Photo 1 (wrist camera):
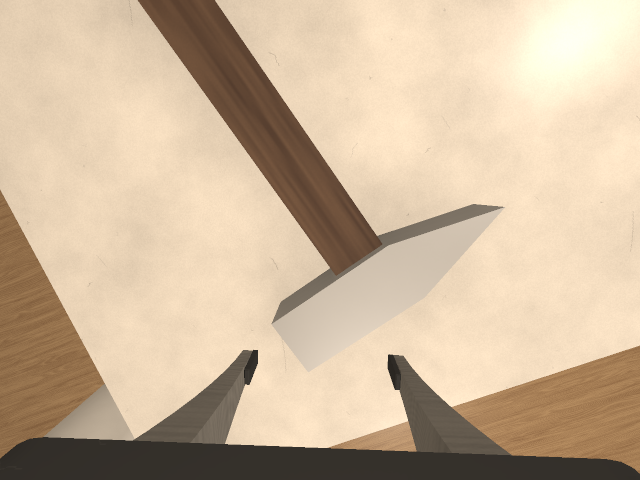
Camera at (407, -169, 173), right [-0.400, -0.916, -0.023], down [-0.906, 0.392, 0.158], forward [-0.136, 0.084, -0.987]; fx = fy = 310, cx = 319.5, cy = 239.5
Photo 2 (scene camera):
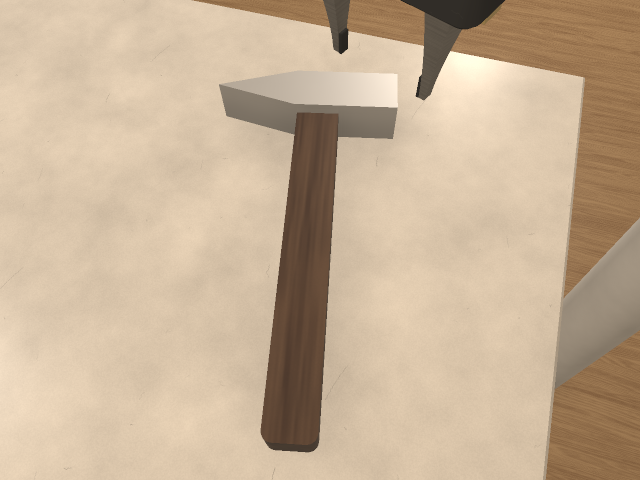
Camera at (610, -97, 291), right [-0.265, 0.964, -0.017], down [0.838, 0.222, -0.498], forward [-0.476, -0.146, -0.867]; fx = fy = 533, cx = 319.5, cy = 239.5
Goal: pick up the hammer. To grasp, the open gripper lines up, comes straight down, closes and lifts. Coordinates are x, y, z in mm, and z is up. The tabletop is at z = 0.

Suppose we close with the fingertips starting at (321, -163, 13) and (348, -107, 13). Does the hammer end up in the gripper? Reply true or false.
false
